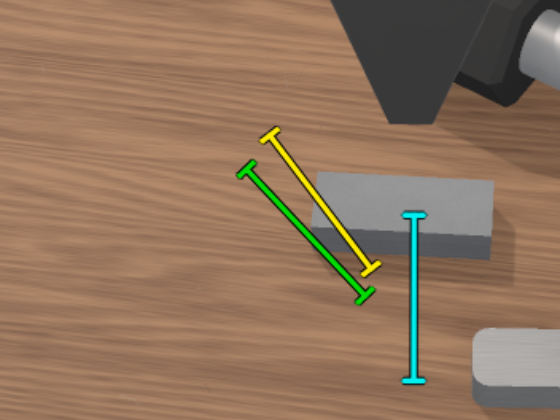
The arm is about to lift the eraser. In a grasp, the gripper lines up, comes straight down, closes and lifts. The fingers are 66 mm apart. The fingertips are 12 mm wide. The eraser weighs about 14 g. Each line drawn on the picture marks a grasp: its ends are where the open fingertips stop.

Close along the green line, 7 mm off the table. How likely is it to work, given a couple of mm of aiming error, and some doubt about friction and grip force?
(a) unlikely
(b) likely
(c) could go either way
a
